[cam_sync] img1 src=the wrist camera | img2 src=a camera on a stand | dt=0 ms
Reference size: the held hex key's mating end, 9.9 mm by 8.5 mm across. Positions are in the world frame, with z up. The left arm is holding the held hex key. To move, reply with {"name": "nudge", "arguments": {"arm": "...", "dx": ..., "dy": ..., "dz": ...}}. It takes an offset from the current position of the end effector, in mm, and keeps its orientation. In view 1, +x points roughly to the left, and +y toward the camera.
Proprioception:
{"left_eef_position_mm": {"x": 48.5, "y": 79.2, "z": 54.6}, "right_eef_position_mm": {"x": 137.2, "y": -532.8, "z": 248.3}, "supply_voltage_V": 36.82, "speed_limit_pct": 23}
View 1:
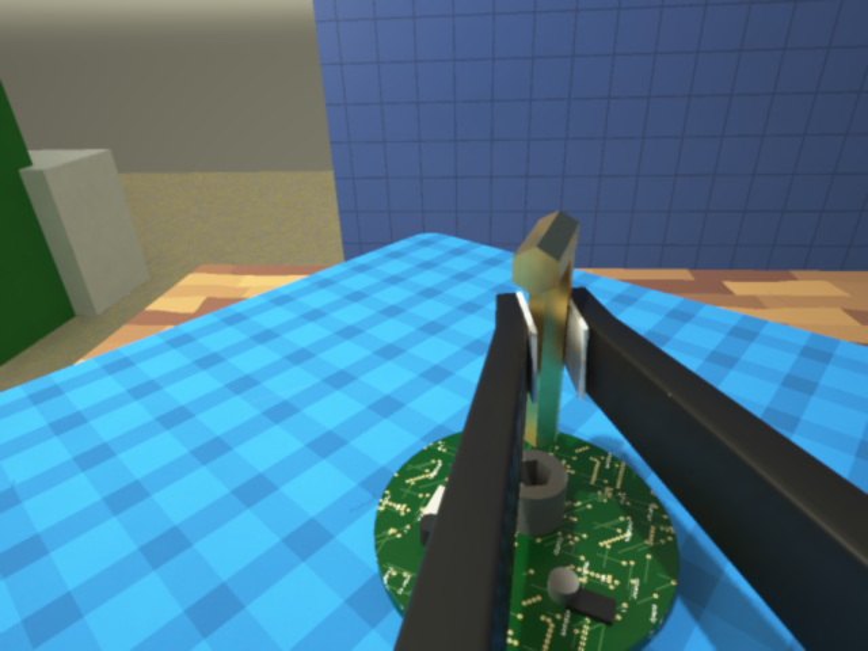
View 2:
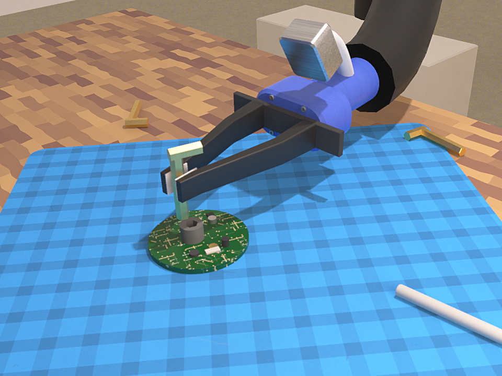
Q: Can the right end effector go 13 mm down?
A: {"name": "nudge", "arguments": {"arm": "right", "dx": 0.0, "dy": 0.0, "dz": -13.0}}
